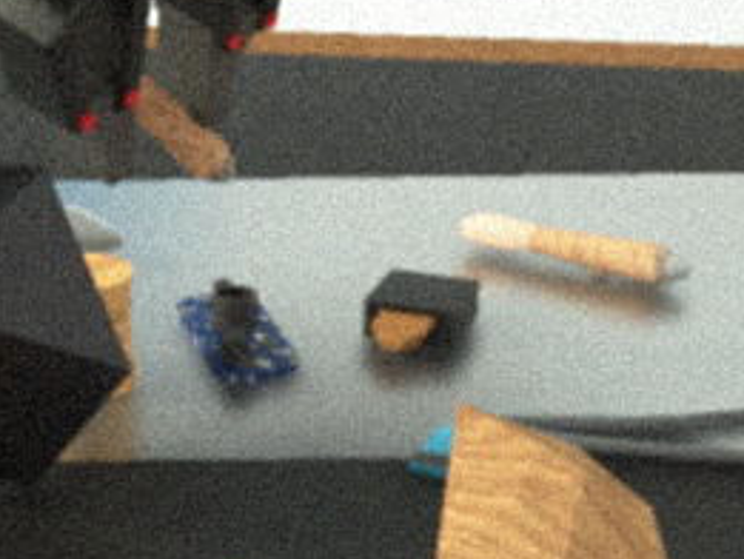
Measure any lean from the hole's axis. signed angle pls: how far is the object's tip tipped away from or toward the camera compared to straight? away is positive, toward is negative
+34°
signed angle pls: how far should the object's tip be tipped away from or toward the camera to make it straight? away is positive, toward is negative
-34°
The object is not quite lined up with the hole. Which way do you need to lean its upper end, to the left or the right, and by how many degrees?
To the right, 34°
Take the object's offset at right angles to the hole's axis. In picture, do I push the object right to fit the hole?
Yes
